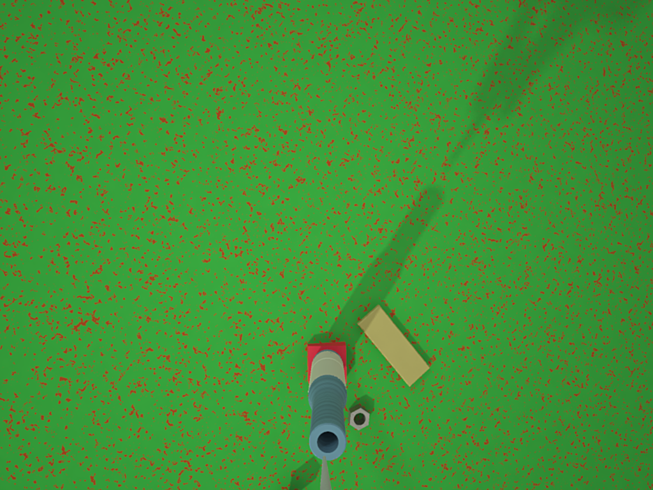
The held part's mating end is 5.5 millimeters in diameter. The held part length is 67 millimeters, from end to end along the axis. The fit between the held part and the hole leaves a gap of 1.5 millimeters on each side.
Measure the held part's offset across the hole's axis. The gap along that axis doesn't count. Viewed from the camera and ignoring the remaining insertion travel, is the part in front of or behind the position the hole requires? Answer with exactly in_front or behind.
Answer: in_front
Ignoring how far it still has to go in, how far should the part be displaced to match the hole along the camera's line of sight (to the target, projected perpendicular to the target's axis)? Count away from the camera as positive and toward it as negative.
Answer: +1.8 mm
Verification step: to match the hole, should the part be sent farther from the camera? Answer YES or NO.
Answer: YES
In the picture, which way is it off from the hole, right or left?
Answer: left
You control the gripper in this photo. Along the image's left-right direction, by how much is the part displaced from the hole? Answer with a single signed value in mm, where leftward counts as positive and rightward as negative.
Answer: +1.3 mm
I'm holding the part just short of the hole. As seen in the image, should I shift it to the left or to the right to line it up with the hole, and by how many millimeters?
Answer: To the right, 1.3 mm
